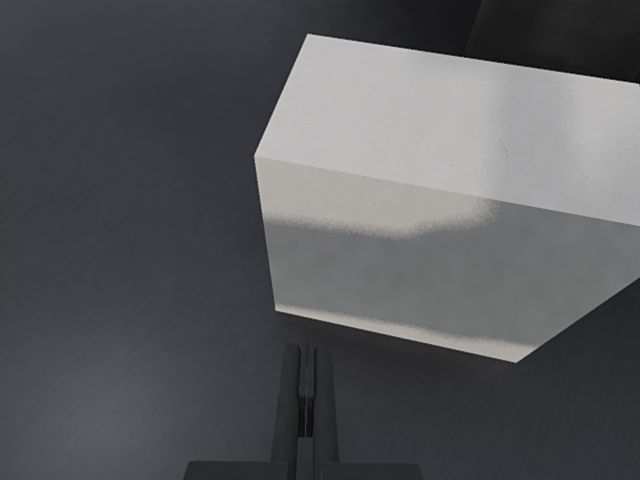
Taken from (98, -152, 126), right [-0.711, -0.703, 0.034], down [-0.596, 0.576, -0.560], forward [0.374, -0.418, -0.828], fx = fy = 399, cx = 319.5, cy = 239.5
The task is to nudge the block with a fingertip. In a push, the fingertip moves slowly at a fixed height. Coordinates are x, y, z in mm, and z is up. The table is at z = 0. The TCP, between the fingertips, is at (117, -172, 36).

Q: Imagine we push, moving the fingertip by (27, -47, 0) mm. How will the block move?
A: It slides, and turns clockwise by about 30° (seen from above).
